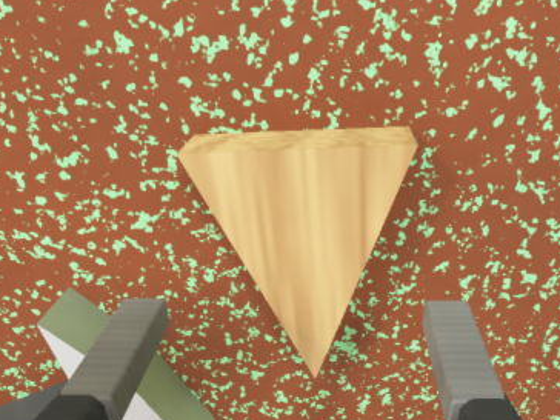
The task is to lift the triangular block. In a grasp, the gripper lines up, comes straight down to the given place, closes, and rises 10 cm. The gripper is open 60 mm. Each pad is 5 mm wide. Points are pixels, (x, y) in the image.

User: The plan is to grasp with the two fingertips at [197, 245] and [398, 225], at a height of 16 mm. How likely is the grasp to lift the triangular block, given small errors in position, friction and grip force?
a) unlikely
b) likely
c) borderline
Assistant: c
